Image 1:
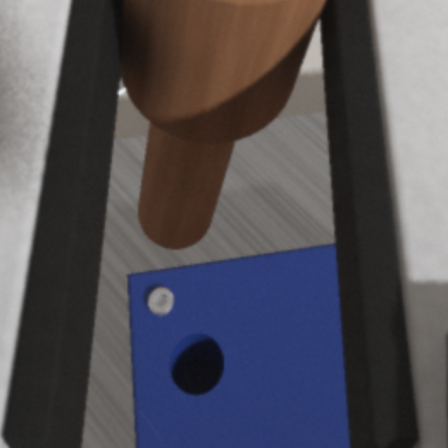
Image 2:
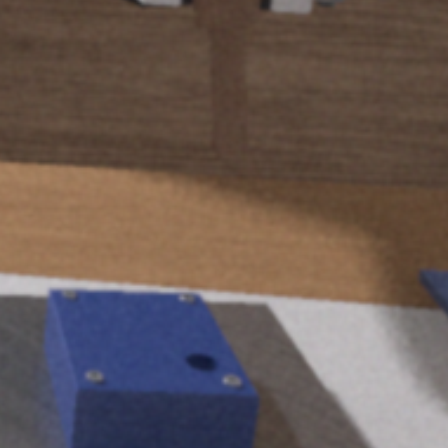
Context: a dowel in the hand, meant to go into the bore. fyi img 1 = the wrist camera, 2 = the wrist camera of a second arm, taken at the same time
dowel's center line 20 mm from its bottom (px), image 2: (228, 72)
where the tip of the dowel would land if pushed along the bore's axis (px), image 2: (203, 364)
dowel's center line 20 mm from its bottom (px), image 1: (193, 128)
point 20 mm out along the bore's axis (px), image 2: (210, 294)

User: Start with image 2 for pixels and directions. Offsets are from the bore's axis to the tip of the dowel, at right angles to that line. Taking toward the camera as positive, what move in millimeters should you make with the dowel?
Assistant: -1.0 mm

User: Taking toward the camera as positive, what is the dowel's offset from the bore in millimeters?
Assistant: 1.0 mm
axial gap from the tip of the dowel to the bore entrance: 60.4 mm

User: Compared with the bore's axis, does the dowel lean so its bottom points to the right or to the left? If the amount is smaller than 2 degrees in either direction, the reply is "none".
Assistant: right

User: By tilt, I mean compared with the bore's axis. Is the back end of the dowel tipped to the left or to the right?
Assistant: left
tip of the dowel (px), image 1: (175, 210)
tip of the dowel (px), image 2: (230, 150)

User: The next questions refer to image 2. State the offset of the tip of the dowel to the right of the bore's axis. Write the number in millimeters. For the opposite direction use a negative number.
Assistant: 0.4
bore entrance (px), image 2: (202, 362)
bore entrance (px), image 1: (196, 363)
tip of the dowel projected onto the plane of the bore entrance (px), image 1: (195, 356)
